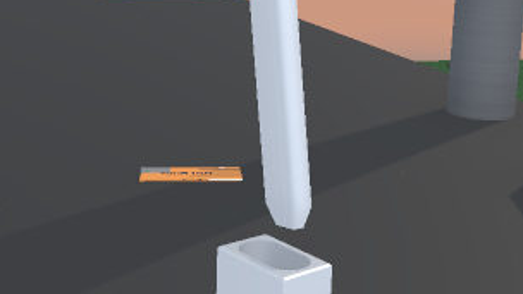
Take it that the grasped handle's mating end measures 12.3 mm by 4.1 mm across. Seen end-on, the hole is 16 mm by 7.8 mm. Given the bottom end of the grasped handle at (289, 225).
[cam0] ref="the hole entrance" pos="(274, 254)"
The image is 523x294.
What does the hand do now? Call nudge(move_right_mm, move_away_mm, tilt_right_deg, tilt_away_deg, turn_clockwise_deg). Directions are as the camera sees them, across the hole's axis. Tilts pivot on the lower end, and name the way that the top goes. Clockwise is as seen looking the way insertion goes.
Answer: nudge(-2.5, -1.6, 6, -8, -9)
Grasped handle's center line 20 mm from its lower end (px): (281, 116)
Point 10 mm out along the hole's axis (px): (276, 202)
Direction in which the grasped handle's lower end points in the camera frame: [0.05, 0.99, 0.11]
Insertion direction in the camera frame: [-0.09, 0.97, 0.23]
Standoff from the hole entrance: 5.0 mm
